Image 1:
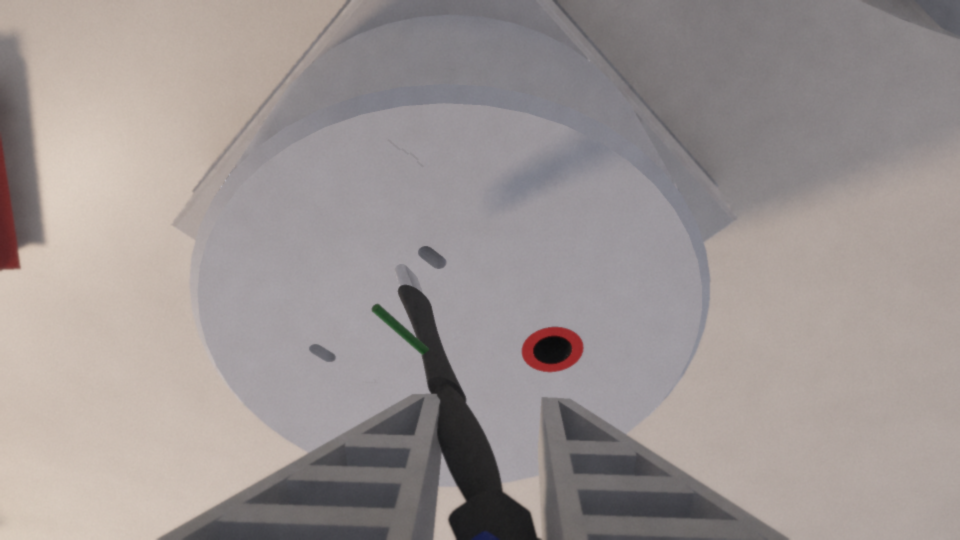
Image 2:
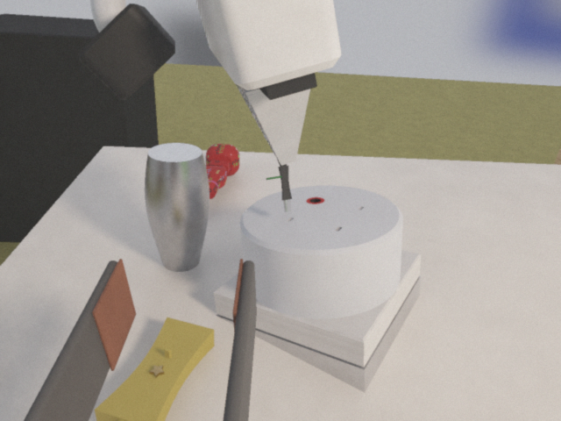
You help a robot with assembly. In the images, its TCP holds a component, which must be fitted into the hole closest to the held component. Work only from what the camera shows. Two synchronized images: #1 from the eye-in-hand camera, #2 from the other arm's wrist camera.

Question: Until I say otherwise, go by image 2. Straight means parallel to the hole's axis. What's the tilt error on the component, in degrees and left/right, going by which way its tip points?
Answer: 2.2° right
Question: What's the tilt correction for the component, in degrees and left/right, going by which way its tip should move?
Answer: 2.2° left
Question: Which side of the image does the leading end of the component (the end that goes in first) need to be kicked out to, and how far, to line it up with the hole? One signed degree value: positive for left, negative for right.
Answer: 2.2°
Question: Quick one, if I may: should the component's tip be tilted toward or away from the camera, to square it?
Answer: Away
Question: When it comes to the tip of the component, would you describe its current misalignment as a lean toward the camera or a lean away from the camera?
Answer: Toward
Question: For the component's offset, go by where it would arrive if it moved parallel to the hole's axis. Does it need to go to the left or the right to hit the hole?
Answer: right
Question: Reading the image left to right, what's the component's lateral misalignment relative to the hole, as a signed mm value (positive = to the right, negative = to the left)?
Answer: -0.8 mm
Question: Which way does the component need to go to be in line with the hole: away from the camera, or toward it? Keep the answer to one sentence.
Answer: It needs to go away from the camera.
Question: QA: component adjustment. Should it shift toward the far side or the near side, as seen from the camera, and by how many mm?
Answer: Far side, 3.8 mm
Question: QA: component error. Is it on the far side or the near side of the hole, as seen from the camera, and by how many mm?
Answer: Near side, 3.8 mm
